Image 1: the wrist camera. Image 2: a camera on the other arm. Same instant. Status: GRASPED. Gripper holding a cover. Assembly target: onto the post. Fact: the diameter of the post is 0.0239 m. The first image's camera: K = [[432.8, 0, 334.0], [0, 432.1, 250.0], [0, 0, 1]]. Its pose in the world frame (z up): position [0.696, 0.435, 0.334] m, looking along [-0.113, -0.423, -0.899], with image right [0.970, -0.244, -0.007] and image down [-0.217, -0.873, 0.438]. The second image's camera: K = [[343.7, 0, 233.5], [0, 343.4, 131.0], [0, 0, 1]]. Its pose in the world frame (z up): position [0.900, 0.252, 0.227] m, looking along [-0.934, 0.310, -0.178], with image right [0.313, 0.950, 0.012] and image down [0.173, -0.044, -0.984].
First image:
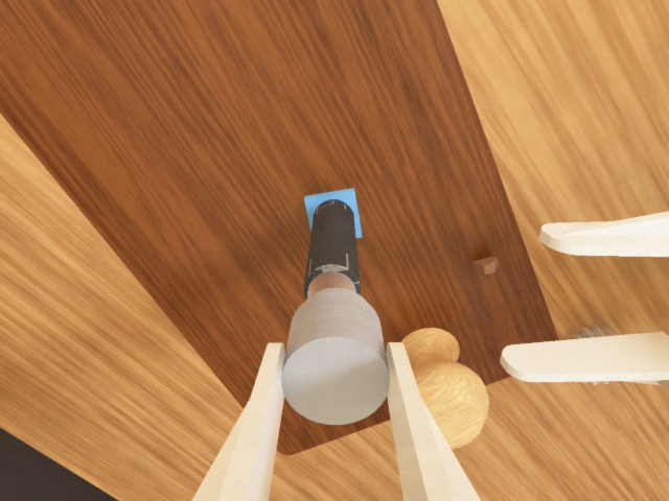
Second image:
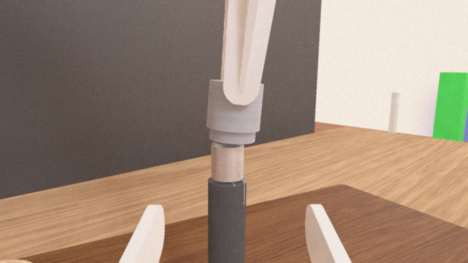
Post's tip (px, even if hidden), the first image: (331, 323)
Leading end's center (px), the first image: (335, 320)
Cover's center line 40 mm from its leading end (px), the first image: (335, 380)
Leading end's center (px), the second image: (232, 139)
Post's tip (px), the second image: (227, 141)
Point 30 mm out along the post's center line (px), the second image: (227, 100)
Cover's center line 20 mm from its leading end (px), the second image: (234, 112)
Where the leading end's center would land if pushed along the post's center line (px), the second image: (232, 142)
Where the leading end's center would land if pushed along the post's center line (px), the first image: (335, 318)
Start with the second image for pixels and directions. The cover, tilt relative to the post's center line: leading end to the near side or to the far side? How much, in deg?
0 degrees
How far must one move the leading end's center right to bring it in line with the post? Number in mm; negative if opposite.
-3
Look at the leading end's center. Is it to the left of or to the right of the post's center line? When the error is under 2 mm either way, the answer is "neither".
Right
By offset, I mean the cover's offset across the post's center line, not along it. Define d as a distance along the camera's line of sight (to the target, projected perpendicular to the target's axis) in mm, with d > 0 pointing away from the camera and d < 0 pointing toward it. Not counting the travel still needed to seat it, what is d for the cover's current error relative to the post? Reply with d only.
-2
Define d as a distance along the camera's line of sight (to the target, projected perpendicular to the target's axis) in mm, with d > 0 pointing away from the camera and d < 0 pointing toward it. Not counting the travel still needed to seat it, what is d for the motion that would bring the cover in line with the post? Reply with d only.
2
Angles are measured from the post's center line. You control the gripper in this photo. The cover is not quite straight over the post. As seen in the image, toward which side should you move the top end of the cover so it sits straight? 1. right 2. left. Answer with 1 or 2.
2
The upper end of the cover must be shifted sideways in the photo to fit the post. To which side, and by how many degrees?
Left, 4°
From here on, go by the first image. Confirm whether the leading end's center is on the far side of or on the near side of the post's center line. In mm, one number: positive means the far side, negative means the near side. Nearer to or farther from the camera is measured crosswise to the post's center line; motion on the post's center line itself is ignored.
-3
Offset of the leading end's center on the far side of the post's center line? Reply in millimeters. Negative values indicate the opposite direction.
-3
